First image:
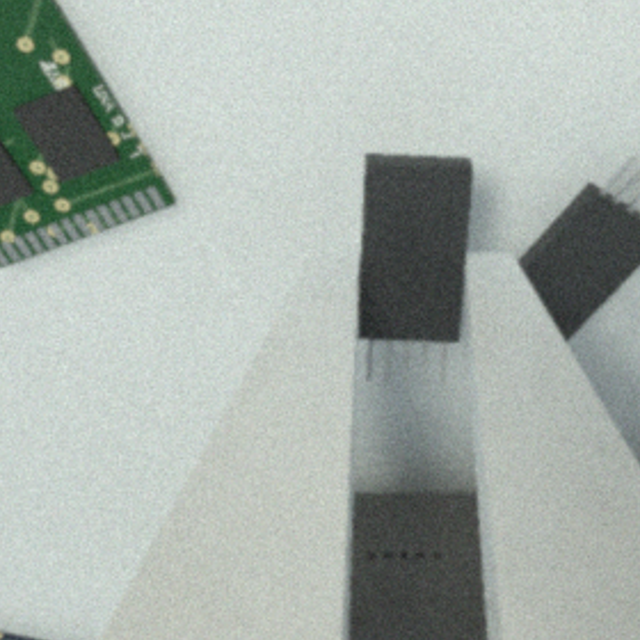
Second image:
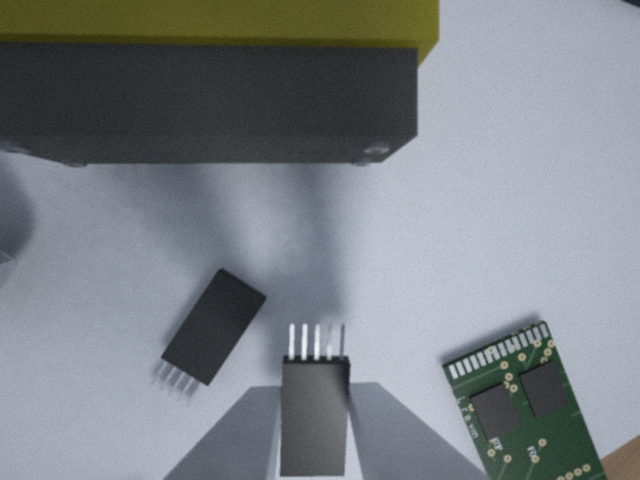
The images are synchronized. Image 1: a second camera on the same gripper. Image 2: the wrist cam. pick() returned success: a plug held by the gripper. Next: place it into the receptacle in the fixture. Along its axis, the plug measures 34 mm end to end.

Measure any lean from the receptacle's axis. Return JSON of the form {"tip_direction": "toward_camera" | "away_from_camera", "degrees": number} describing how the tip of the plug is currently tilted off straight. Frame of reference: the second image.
{"tip_direction": "toward_camera", "degrees": 6}
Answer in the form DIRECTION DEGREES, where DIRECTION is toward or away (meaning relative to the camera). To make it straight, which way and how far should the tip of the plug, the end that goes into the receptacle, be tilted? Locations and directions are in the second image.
away 6
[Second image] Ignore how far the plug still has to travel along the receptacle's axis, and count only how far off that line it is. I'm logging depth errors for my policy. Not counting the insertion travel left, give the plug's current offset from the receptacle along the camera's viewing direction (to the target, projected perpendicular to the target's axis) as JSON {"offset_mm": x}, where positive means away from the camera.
{"offset_mm": 0.9}
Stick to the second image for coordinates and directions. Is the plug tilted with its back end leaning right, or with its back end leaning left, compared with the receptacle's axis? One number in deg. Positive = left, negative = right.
3
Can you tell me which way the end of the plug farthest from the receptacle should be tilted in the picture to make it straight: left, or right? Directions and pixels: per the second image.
Right
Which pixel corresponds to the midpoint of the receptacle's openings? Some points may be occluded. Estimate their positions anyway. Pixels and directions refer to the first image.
[404, 555]
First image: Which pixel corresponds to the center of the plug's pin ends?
[405, 381]
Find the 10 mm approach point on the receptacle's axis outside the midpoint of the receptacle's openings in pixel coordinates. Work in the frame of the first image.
[404, 508]
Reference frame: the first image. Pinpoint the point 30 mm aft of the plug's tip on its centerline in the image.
[417, 185]
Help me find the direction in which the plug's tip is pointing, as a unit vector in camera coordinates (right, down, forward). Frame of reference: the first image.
[-0.05, 0.90, 0.43]
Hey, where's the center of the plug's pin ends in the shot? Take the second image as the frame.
[317, 323]
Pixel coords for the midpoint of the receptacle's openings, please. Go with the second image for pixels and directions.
[315, 152]
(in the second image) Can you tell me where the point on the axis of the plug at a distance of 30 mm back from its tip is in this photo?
[312, 456]
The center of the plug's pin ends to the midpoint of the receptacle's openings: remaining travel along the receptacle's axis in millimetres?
33.6 mm
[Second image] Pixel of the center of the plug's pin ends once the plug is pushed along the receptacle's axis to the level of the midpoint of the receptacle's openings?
[315, 153]
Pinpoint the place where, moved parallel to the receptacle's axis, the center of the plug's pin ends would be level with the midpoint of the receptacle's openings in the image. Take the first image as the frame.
[404, 550]
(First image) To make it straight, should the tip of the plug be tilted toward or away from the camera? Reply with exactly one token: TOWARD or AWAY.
AWAY
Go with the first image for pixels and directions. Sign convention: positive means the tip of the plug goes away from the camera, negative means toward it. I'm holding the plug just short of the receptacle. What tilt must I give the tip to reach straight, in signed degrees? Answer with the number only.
7
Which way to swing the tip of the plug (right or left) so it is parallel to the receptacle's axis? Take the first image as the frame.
right
